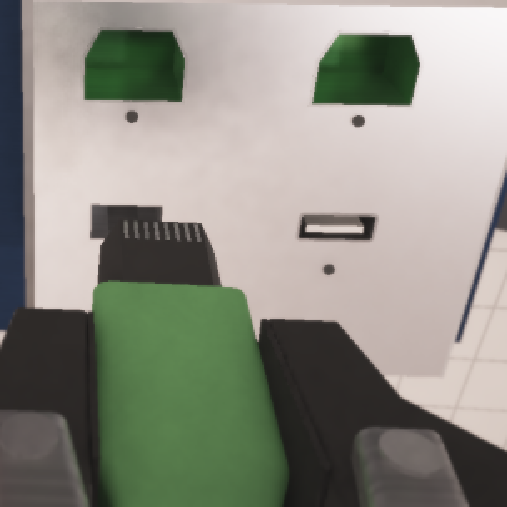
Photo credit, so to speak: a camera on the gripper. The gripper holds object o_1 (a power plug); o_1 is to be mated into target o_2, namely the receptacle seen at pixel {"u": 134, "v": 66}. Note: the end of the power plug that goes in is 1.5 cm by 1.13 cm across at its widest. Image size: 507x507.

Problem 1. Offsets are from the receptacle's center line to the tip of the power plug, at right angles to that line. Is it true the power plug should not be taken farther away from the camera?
Yes
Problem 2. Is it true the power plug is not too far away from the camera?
No
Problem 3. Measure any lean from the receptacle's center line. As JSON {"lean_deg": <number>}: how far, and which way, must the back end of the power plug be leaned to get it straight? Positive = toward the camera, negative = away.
{"lean_deg": 4}
